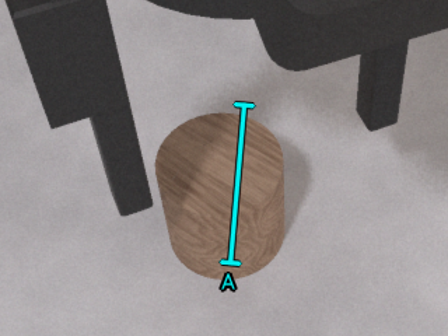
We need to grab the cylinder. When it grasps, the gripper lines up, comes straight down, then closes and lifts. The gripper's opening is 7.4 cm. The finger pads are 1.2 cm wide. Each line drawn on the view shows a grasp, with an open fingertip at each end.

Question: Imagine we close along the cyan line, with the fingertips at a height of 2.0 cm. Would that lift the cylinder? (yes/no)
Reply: yes
